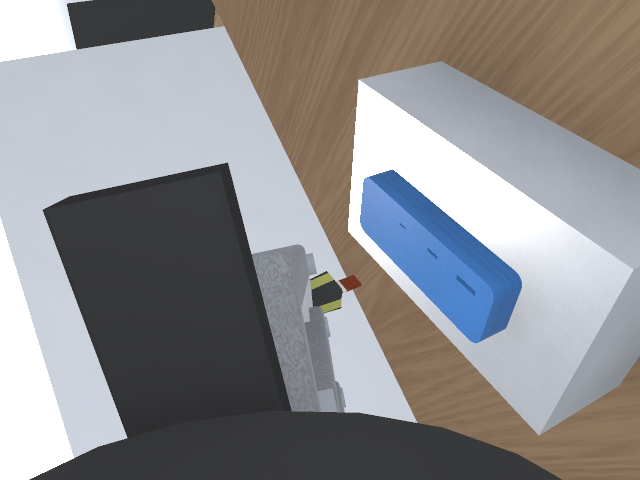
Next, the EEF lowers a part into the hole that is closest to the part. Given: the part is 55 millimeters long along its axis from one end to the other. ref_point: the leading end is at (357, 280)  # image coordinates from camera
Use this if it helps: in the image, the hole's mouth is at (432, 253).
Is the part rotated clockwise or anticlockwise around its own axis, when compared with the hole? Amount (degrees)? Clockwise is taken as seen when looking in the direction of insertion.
Hard to tell from this view: somewhere between 7° clockwise and 21° anticlockwise. A closer look or another angle would help.
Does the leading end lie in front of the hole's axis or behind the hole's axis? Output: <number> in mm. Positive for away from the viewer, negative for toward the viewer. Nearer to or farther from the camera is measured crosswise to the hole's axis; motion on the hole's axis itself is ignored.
0.7
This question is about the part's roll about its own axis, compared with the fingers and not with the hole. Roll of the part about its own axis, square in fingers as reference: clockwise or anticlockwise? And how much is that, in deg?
Hard to tell from this view: somewhere between 34° clockwise and 6° clockwise. I'd look again from closer, or from another side.
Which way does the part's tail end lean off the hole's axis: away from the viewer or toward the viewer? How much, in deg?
0°
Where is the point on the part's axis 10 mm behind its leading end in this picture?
(329, 291)
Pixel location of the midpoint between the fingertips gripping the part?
(291, 299)
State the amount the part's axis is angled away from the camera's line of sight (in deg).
65°
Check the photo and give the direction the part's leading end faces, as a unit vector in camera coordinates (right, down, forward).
[0.87, -0.31, 0.38]
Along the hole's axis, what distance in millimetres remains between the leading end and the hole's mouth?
28.2 mm
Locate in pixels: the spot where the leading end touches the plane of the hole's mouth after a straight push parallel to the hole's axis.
(429, 251)
